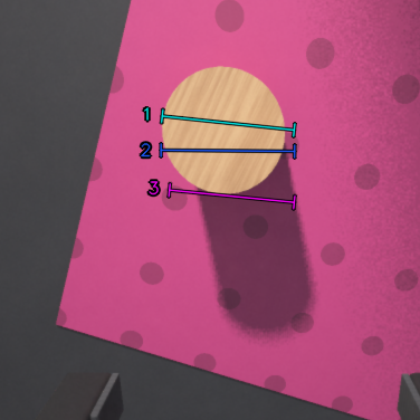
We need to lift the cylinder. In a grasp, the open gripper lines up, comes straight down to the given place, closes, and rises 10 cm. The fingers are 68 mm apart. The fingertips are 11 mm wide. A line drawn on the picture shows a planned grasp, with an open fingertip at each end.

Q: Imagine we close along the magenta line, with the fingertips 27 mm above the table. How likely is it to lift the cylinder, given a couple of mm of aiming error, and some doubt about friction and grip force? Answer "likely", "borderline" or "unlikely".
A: unlikely
